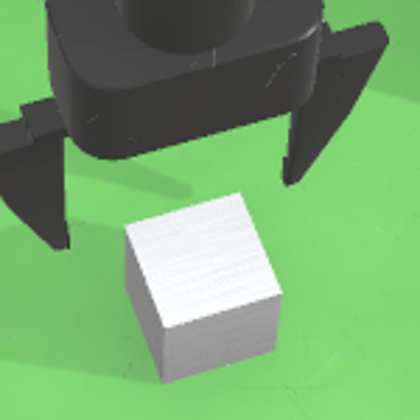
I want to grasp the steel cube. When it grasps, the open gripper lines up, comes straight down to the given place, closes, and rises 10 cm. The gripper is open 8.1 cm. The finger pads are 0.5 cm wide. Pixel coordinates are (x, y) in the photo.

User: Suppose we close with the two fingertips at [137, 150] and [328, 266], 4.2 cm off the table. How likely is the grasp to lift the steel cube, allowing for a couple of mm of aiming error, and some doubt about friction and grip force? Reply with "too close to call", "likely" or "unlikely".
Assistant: unlikely
